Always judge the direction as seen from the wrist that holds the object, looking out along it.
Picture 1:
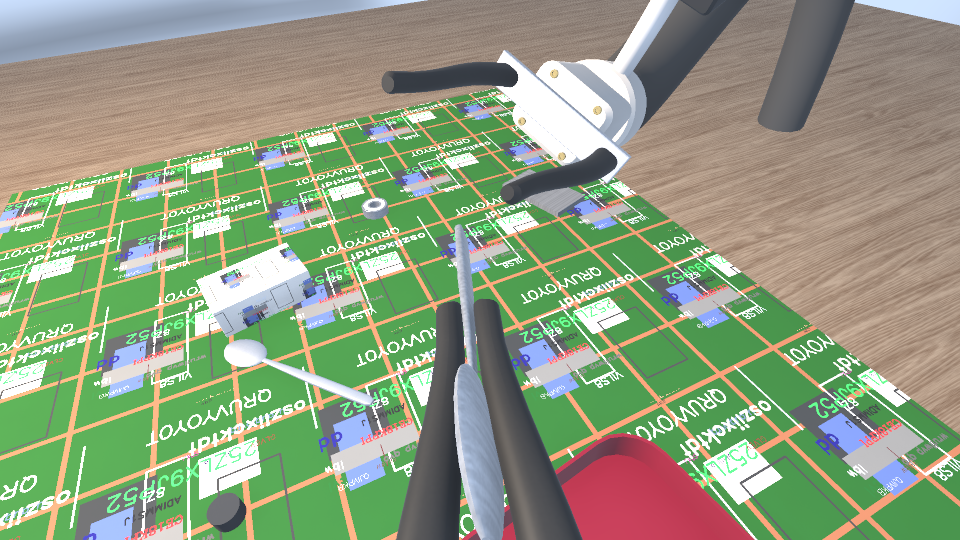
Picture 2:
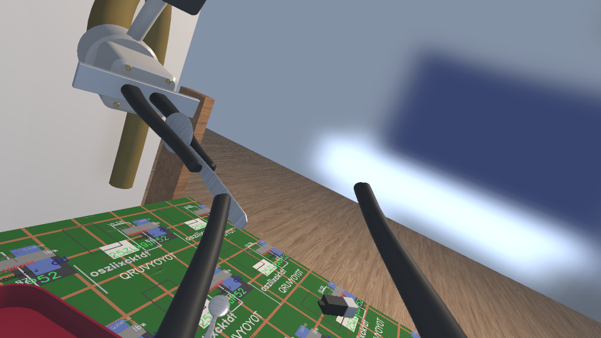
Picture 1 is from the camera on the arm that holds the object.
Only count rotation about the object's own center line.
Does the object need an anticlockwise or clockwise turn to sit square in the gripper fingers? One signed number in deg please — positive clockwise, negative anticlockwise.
15
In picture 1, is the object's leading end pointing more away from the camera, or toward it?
Away
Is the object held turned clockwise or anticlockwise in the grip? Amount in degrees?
15° anticlockwise
